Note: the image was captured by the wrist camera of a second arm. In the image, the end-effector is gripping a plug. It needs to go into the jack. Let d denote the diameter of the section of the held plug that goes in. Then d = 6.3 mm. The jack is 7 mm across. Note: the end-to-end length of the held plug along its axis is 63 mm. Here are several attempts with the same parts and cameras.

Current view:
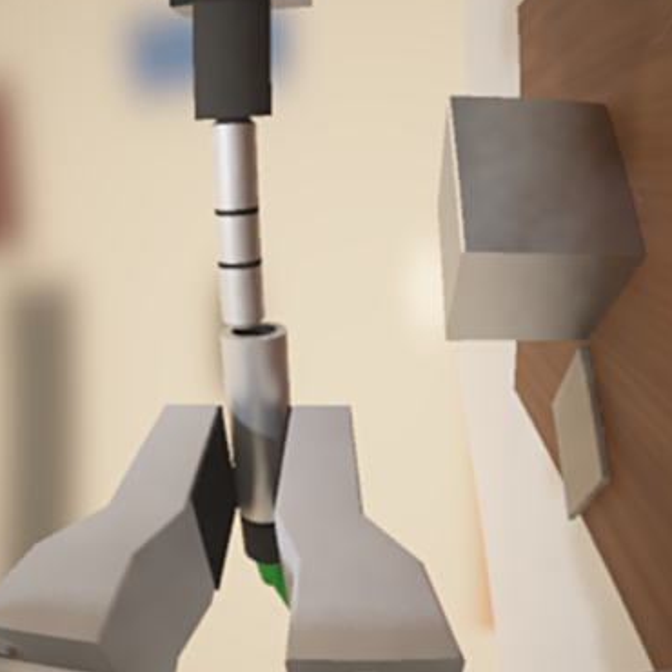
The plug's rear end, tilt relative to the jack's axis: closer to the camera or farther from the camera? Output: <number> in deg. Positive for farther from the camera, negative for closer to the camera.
-2
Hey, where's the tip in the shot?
(244, 323)
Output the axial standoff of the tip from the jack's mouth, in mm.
1.4

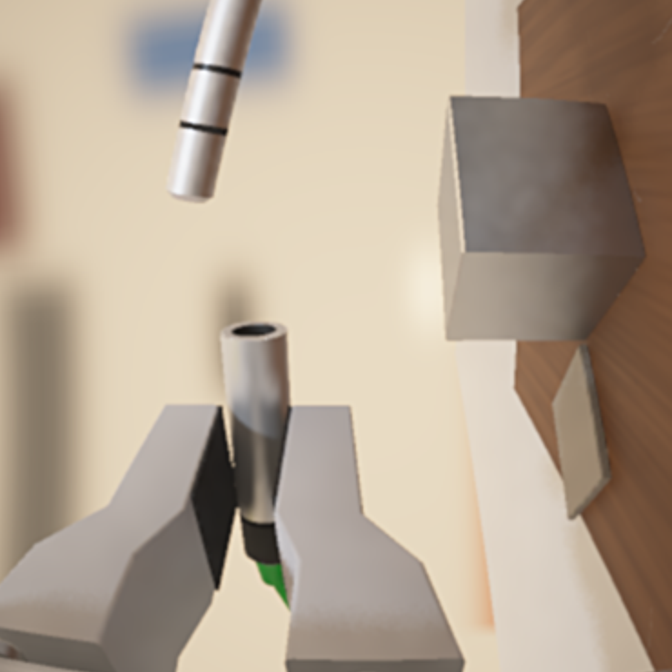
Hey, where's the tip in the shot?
(188, 199)
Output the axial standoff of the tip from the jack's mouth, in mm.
20.7

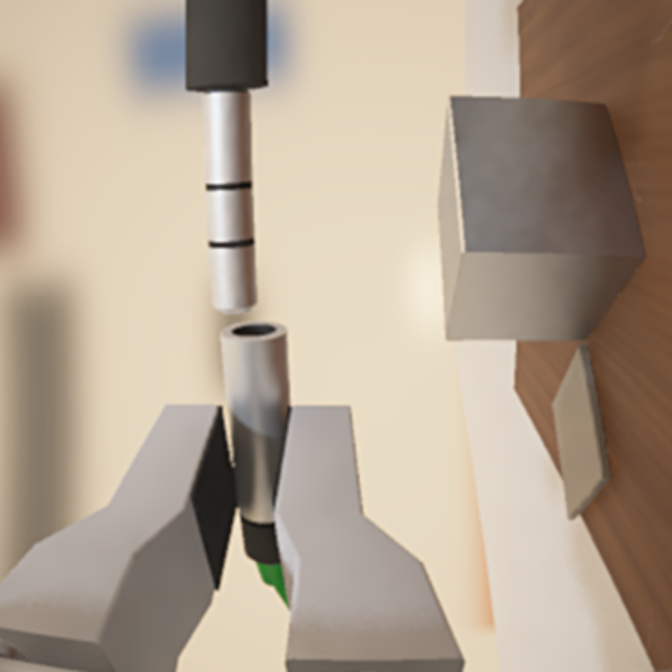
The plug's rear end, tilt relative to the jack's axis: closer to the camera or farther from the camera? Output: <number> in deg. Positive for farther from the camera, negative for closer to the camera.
0
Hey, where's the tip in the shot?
(235, 309)
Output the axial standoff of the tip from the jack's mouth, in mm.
5.1

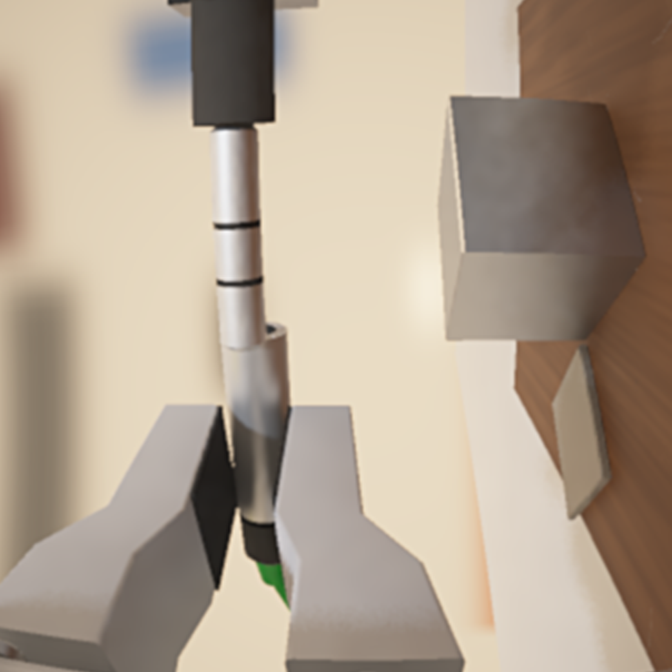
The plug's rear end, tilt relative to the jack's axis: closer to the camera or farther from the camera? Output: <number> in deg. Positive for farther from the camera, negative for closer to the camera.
0
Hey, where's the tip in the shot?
(244, 346)
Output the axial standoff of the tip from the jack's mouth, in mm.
0.2
